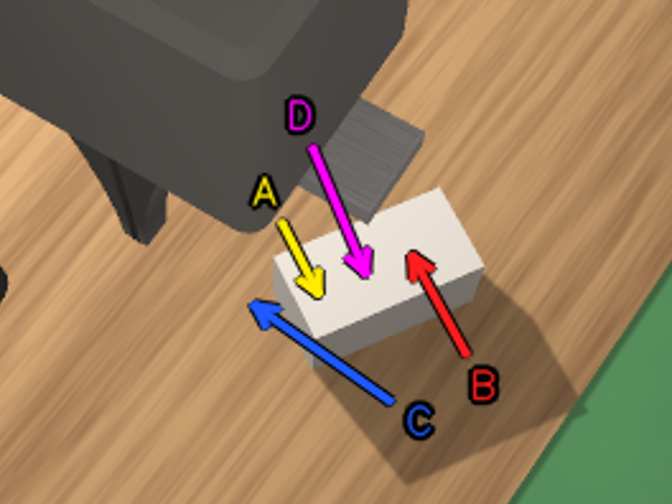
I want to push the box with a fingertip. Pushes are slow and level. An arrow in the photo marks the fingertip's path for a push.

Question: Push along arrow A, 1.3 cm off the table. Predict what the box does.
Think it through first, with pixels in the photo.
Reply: The push goes from (282, 223) to (318, 293).
In the photo, it goes mostly down.
The center of mass is at (375, 279).
The push's line passes left of the center of mass.
Pushing down, left of the center of mass, turns it counterclockwise.
Answer: It slides, and turns counterclockwise by about 25° (seen from above).
